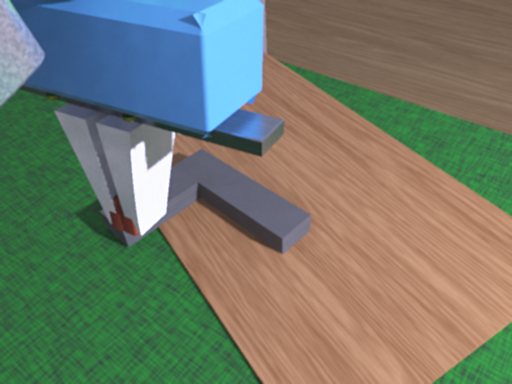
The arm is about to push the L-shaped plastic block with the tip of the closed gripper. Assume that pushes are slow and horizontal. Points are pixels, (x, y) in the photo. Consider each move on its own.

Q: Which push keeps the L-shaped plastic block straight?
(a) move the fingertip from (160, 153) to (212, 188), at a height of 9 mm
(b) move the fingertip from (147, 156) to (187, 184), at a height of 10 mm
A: (b)
